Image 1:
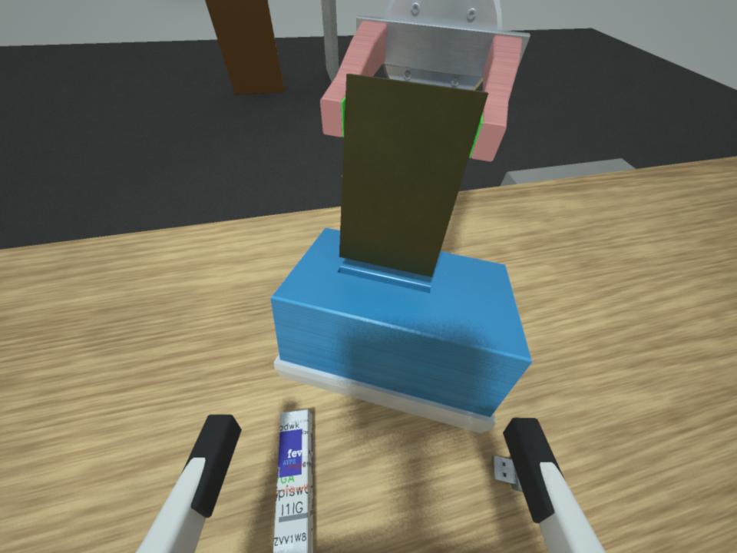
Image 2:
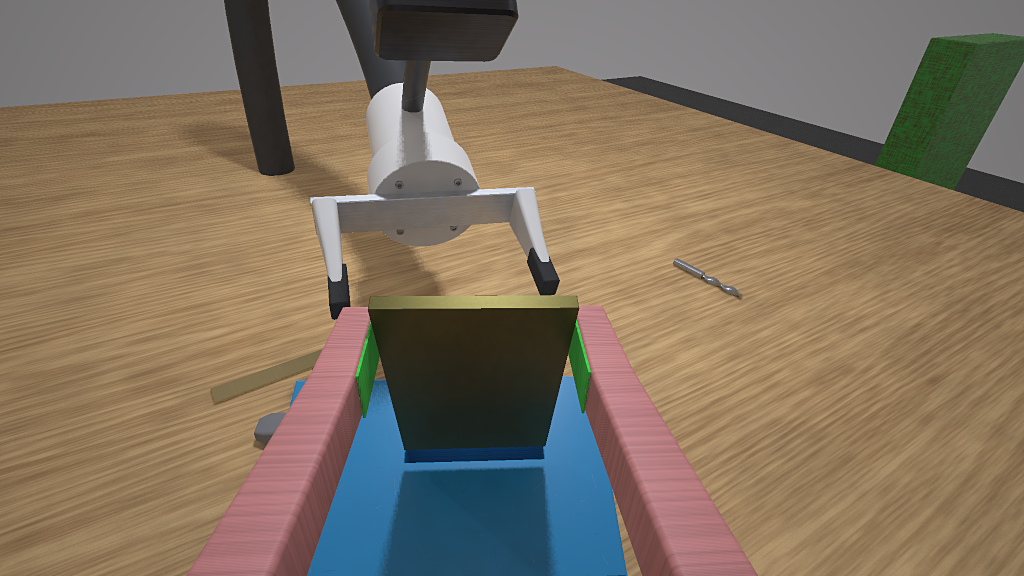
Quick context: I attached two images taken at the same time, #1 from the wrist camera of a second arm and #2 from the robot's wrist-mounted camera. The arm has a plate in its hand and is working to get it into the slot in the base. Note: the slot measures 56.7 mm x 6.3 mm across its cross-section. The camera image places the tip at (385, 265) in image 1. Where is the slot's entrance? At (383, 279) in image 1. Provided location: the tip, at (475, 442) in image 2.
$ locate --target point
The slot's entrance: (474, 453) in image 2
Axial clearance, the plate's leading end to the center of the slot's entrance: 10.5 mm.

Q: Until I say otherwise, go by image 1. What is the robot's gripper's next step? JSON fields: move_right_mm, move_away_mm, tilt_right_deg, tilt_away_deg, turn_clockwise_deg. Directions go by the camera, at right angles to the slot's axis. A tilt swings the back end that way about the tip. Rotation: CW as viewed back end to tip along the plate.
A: {"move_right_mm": 0.3, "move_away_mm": 0.0, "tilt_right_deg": 0, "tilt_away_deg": 0, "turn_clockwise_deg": 0}
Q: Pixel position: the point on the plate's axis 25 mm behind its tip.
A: (391, 226)
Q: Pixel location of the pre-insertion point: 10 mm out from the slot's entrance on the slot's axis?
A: (385, 265)
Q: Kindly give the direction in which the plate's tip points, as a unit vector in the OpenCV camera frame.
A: [-0.10, 0.78, 0.62]
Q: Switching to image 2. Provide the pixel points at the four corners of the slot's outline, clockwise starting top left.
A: (405, 447), (542, 444), (544, 458), (404, 462)
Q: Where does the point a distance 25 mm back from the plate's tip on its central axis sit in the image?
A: (475, 413)
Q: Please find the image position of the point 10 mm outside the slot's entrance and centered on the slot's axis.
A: (474, 443)
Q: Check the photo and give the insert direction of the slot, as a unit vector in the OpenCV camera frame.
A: [-0.05, 0.65, 0.76]
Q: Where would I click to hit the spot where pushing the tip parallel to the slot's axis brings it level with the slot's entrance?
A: (475, 453)
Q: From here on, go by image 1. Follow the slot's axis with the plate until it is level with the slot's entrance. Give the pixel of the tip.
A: (383, 279)
